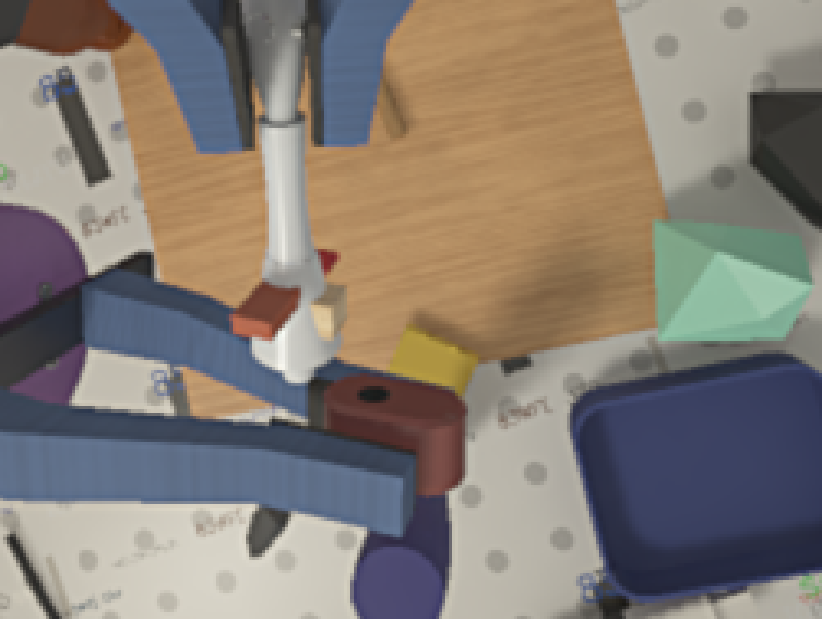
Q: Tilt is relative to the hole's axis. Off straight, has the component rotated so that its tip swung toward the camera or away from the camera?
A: Away from the camera
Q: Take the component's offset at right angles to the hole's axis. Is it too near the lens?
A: Yes
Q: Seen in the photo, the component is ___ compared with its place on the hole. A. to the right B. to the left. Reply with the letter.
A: B
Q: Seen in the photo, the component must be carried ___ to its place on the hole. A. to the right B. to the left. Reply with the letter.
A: A
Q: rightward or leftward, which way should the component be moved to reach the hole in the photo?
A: rightward
